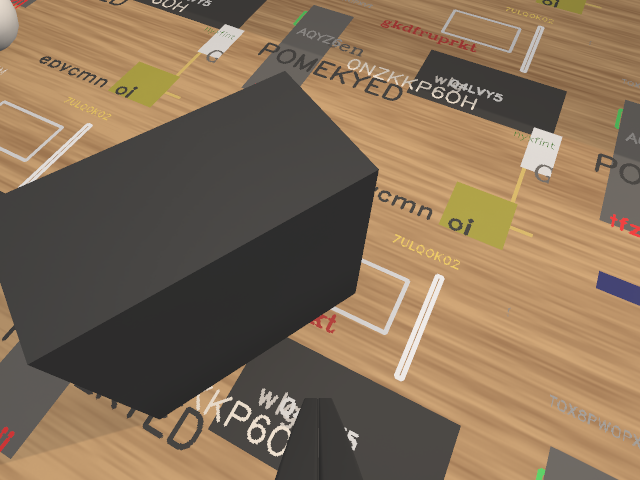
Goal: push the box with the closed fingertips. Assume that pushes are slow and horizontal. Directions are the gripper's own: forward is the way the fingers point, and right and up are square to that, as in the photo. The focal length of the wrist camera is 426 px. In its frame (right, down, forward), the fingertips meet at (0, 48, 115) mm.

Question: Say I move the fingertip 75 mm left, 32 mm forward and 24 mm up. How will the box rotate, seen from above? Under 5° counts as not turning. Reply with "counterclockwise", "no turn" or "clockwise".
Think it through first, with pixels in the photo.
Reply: The push goes from (318, 417) to (78, 284).
In the photo, it goes mostly left.
The center of mass is at (216, 261). Projected to the push's height, it's at (205, 237).
The push's line passes below the center of mass.
Pushing left, below the center of mass, turns it clockwise.
Answer: clockwise

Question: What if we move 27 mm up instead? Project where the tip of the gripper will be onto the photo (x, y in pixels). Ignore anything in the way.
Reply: (317, 334)

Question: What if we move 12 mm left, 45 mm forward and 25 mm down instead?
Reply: (286, 376)

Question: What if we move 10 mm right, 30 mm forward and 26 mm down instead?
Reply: (346, 405)

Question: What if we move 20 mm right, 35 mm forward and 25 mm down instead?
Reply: (371, 394)

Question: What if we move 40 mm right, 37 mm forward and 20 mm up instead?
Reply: (438, 284)

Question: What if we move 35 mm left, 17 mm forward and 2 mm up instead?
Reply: (201, 370)

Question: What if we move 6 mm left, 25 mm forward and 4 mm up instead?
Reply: (299, 348)
